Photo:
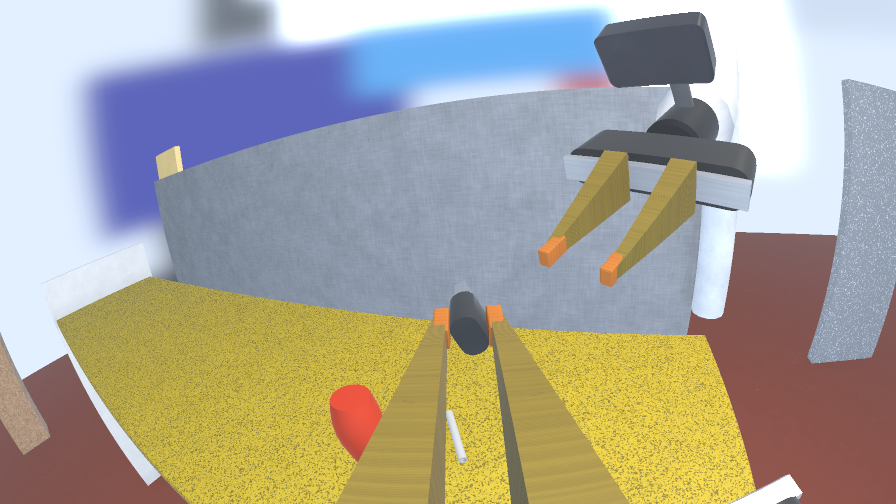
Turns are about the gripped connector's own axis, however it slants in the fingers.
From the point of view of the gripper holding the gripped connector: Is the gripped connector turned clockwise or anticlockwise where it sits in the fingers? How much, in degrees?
anticlockwise, 26°

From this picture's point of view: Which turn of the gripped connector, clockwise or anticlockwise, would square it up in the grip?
clockwise

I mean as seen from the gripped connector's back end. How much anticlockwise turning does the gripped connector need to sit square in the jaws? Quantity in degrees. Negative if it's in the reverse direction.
-26
